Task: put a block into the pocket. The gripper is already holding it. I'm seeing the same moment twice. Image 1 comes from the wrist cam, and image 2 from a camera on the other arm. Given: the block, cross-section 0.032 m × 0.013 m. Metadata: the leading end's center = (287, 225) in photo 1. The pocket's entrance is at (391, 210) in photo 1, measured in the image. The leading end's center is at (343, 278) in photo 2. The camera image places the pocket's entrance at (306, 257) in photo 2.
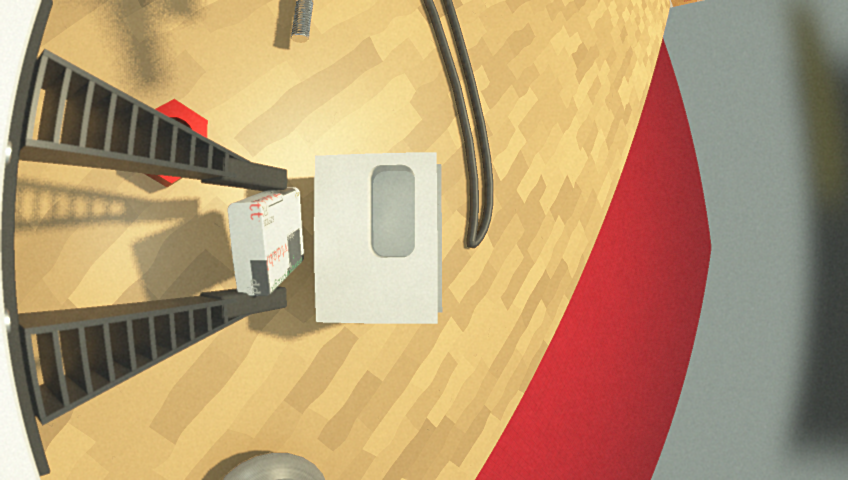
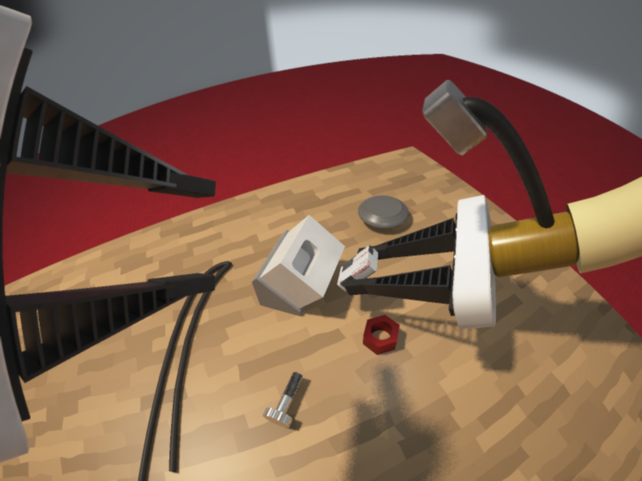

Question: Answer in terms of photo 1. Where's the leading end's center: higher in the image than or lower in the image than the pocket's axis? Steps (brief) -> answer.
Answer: Leading end at (287, 225), pocket at (391, 210)
Gap along the axis ≈ 5.1 mm
Pushed straight in, it lands at (291, 225)
Its miss has a component of 14.2 px down in the image
Scale that way ≈ 2.38 px/mm
Offset = 14.2 / 2.38 = 6.0 mm
Answer: Lower
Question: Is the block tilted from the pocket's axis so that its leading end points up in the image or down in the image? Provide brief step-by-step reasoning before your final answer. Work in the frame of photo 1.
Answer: Leading end at (287, 225)
30 mm back along its center line: (258, 243)
If it were straight, that would be at (258, 222)
The difference has a component of 21.1 px down in the image
At about 2.87 px/mm, that's 21.1 / 2.87 = 7.4 mm
Its rear end leans asin(7.4 / 30) = 14° that way, so its leading end points up in the image
Answer: Up
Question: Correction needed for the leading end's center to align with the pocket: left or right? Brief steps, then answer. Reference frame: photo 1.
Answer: Leading end at (287, 225), pocket at (391, 210)
Gap along the axis ≈ 5.1 mm
Pushed straight in, it lands at (291, 225)
Its miss has a component of 100.2 px left
Scale that way ≈ 2.31 px/mm
Offset = 100.2 / 2.31 = 43.4 mm
Answer: Right
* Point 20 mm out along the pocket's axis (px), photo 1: (385, 207)
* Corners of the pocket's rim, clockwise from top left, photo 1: (367, 165), (414, 164), (415, 257), (367, 257)
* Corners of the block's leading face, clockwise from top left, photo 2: (341, 265), (350, 272), (346, 293), (336, 284)
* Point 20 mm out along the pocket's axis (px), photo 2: (318, 249)
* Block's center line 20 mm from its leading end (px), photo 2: (358, 268)
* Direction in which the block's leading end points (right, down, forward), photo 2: [-0.66, 0.57, 0.49]
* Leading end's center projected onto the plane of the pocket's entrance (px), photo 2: (340, 280)
